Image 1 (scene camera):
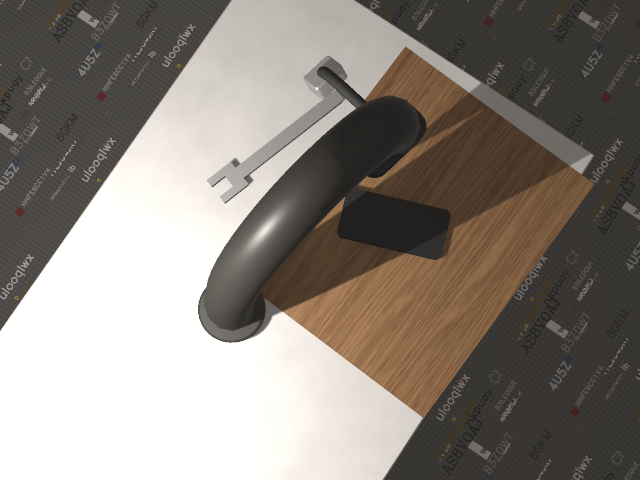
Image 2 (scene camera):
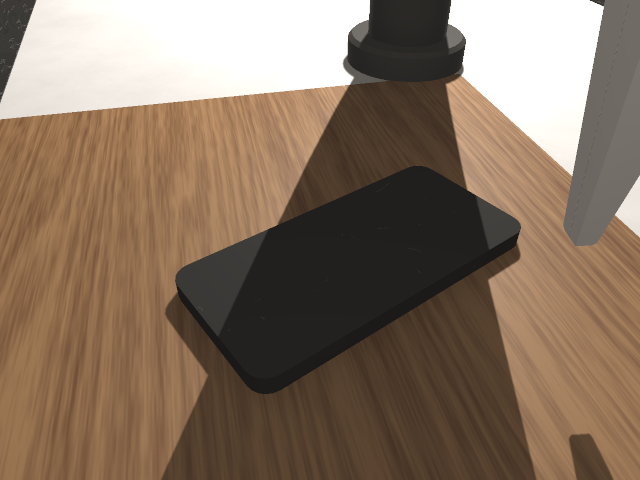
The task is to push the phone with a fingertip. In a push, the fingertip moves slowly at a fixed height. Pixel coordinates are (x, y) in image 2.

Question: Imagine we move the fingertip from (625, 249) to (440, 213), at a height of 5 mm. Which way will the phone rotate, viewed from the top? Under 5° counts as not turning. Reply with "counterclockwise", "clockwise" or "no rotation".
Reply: counterclockwise
